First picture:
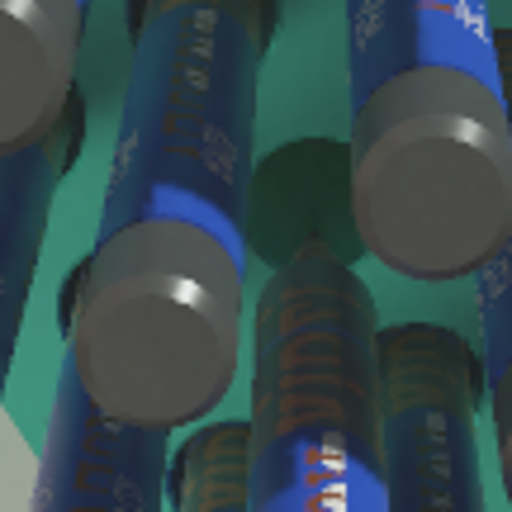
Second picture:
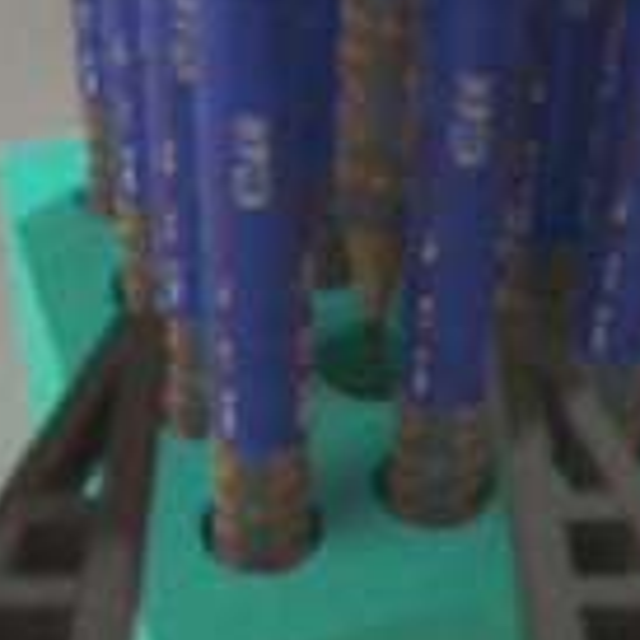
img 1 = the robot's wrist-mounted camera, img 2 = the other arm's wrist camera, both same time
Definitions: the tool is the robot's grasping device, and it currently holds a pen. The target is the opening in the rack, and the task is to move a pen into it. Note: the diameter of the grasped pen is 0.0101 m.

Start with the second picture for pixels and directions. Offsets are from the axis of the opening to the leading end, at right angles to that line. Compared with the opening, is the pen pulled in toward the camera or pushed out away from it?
Pulled in
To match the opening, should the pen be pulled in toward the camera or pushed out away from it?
Pushed out
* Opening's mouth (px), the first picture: (314, 209)
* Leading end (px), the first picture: (314, 235)
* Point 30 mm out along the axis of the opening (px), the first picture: (313, 328)
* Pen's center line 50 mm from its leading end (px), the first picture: (317, 458)
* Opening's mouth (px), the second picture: (373, 360)
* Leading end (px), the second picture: (373, 345)
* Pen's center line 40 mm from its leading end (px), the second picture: (390, 55)
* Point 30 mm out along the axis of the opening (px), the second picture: (384, 156)
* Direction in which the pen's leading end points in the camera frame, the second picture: [-0.03, 0.69, 0.72]
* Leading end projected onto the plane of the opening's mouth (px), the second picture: (371, 367)
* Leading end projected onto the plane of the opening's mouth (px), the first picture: (314, 222)
